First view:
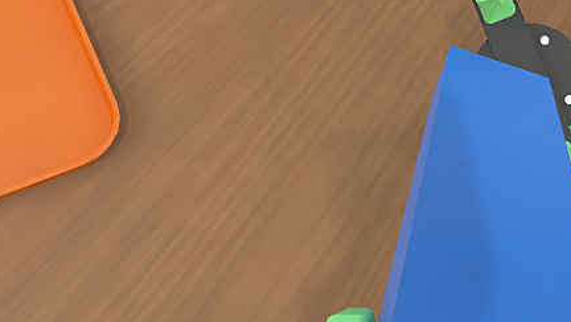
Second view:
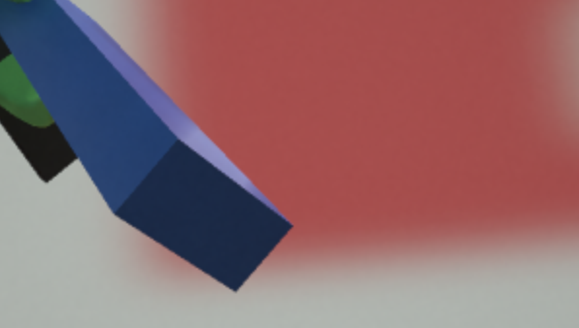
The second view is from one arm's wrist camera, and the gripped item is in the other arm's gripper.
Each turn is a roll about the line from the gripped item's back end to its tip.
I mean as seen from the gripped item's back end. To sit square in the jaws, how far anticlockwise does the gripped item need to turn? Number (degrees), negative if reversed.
+20
